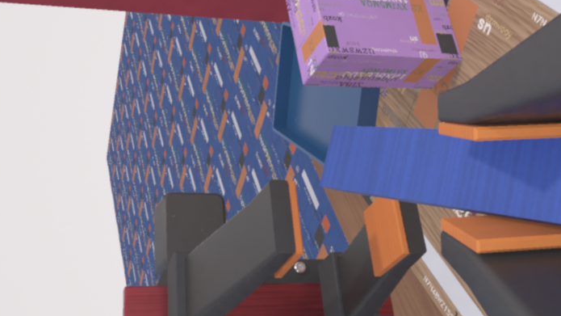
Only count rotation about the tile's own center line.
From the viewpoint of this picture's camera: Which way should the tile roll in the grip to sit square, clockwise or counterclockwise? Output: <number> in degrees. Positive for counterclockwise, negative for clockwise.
19
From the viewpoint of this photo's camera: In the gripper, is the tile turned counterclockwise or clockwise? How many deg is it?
Clockwise, 19 degrees
